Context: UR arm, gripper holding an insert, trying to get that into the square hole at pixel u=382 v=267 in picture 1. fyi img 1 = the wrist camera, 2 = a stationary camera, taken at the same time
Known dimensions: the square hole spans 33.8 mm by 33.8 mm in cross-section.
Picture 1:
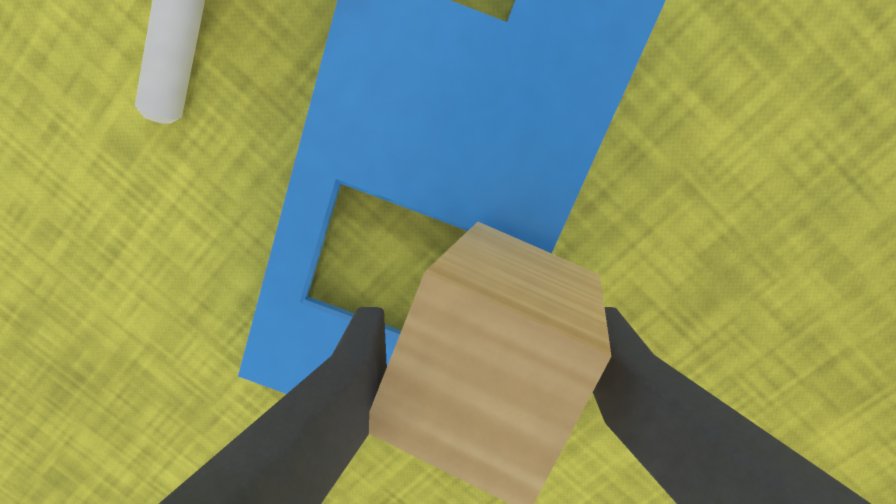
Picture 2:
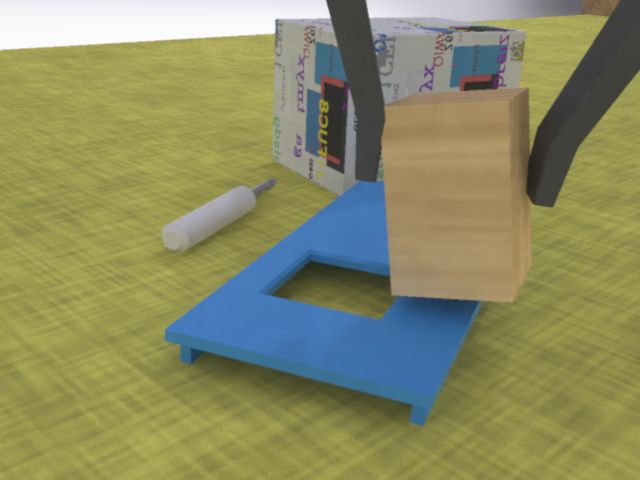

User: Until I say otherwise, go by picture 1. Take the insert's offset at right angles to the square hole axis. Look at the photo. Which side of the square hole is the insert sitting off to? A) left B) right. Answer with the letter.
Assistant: B
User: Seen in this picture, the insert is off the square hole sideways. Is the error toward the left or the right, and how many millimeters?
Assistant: Toward the right, 33.9 mm
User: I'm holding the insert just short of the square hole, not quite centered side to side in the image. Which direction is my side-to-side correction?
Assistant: Leftward.
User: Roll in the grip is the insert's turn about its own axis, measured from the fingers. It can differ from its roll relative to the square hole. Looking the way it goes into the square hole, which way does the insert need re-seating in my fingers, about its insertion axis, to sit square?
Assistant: Counterclockwise
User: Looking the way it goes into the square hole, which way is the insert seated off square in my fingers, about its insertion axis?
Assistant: Clockwise
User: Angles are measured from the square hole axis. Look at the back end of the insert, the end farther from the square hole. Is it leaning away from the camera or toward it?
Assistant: Toward it
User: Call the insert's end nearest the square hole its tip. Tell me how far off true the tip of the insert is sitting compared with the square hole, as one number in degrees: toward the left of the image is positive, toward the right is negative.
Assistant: -9°
